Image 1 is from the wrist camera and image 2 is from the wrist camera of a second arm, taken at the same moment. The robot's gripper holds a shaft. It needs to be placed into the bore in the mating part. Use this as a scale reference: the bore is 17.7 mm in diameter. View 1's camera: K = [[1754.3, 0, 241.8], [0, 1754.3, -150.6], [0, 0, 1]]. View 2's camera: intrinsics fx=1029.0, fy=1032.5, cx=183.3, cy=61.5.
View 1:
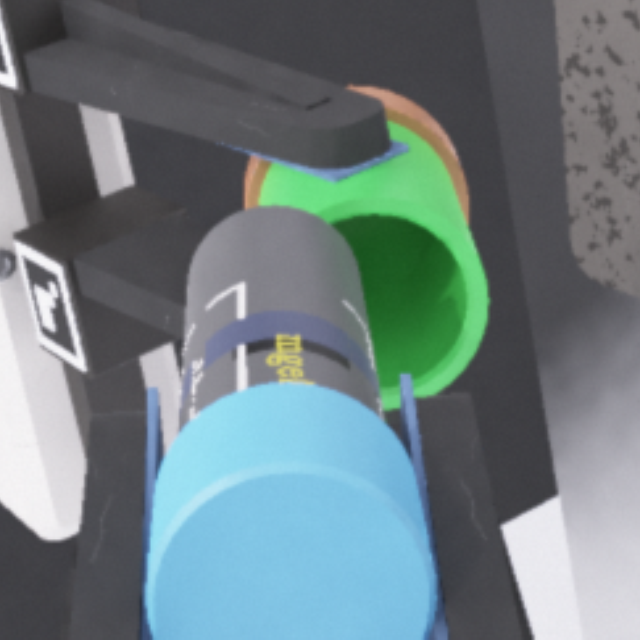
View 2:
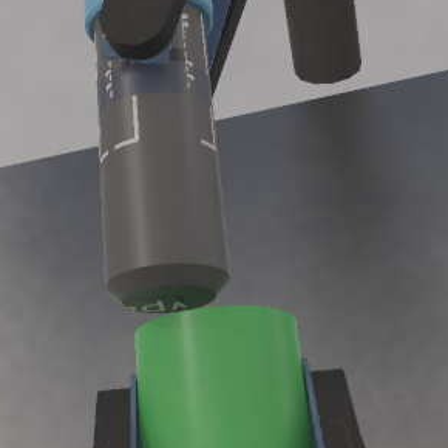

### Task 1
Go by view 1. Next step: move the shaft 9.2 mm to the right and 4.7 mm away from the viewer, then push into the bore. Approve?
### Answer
Yes. It's already straight, so go ahead.
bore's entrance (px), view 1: (375, 304)
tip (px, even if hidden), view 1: (273, 278)
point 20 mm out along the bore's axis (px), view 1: (394, 403)
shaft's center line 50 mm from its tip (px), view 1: (290, 582)
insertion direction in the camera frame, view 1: [0.00, -0.16, 0.99]
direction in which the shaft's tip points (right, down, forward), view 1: [0.00, -0.16, 0.99]
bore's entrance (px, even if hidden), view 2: (215, 329)
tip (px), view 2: (169, 299)
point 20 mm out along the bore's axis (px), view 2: (202, 189)
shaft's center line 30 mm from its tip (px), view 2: (154, 89)
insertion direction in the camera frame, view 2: [0.08, 0.87, -0.49]
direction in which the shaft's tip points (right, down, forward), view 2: [0.08, 0.87, -0.49]
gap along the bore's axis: 2.0 mm
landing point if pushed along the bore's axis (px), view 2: (170, 315)
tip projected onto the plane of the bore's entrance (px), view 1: (273, 269)
